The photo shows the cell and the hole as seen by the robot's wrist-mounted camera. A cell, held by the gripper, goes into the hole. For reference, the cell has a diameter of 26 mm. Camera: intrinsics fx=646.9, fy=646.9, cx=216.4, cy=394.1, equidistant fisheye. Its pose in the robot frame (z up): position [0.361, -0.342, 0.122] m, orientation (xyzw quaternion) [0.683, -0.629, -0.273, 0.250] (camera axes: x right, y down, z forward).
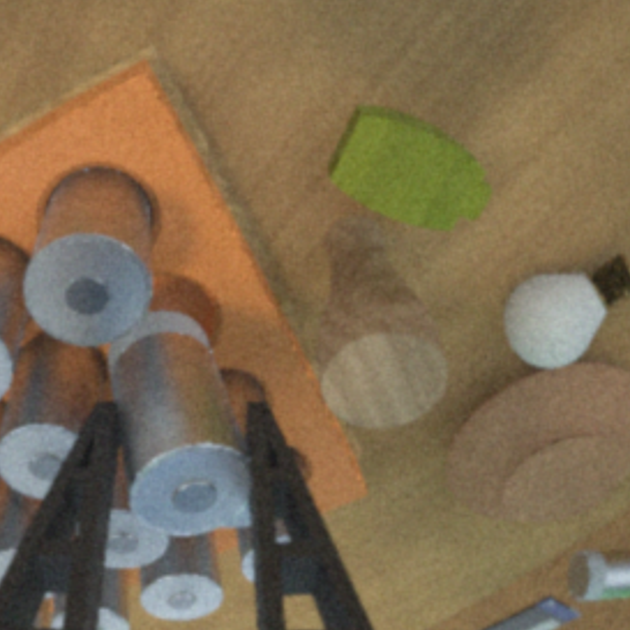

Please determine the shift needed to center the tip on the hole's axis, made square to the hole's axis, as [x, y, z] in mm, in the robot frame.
[1.1, -2.2, -0.4]

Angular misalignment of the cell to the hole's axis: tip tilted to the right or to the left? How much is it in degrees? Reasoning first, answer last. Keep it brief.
Tip at (158, 353)
50 mm back along its center line: (194, 494)
If it were straight, that would be at (165, 498)
The difference has a component of 28.6 px to the right
At about 5.03 px/mm, that's 28.6 / 5.03 = 5.7 mm
Its back end leans asin(5.7 / 50) = 7° that way, so its tip points to the left
Answer: Left, 7 degrees

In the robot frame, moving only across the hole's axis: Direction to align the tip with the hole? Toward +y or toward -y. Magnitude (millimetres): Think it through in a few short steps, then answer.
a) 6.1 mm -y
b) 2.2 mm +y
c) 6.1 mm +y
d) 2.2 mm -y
Move to the right ≈ 2.3 mm, along [0.04, -0.99, -0.15]
Move away from the viewer ≈ -1.0 mm, along [-1.00, -0.06, 0.08]
y: 2.3 × -0.99 + -1.0 × -0.06 = -2.2 mm
Answer: d

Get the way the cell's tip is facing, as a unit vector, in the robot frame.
[-0.10, 0.26, -0.96]

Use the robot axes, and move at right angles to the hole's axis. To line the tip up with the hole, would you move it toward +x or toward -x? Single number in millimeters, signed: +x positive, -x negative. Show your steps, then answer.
Move to the right ≈ 2.3 mm, along [0.04, -0.99, -0.15]
Move away from the viewer ≈ -1.0 mm, along [-1.00, -0.06, 0.08]
x: 2.3 × 0.04 + -1.0 × -1.0 = 1.1 mm
Answer: +1.1

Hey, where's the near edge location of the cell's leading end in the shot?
(156, 310)

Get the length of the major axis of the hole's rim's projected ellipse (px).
101 px

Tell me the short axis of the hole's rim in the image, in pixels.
85 px

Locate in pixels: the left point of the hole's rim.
(115, 326)

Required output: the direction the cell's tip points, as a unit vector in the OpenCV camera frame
[-0.21, -0.61, 0.77]

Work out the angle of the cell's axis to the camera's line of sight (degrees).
35 degrees

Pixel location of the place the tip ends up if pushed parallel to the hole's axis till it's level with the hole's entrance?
(157, 327)
